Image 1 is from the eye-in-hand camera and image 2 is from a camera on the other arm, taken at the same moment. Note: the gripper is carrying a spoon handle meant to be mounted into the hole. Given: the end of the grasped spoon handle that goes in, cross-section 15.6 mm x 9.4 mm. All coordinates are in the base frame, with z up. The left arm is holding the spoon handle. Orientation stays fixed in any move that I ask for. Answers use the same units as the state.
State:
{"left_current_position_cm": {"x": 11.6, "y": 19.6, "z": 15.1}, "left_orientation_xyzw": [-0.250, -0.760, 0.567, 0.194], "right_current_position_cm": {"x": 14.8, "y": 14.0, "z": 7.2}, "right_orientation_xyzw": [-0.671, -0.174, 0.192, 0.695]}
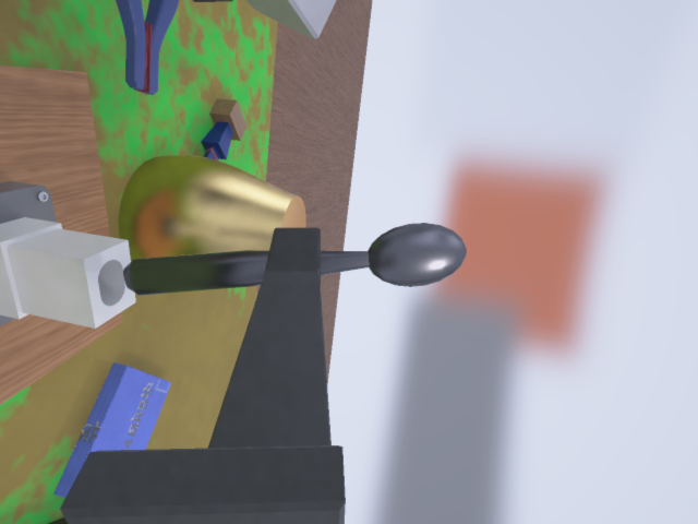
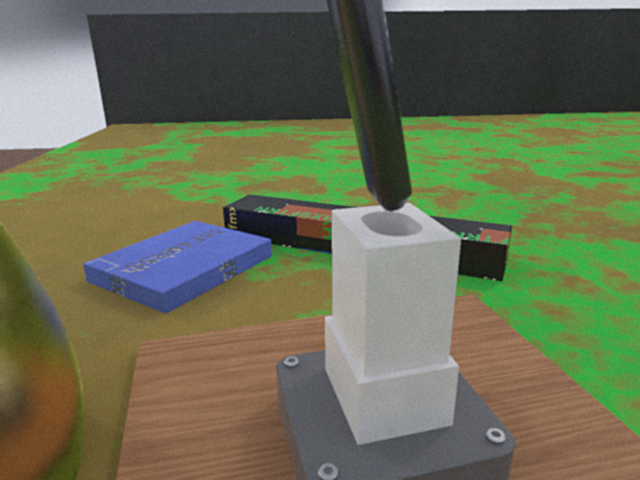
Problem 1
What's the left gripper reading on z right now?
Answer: 15.1 cm

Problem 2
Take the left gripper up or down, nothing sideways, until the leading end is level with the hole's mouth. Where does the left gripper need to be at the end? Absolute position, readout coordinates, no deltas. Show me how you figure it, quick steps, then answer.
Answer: Now at {"x": 11.6, "y": 19.6, "z": 15.1}
Move by {"x": 0.0, "y": 0.0, "z": -0.7}
x: 11.6 + 0.0 = 11.6
y: 19.6 + 0.0 = 19.6
z: 15.1 - 0.7 = 14.4
So: {"x": 11.6, "y": 19.6, "z": 14.4}

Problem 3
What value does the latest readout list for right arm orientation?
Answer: [-0.671, -0.174, 0.192, 0.695]

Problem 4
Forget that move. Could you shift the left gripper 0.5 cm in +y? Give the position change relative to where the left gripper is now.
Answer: {"x": 0.0, "y": 0.5, "z": 0.0}
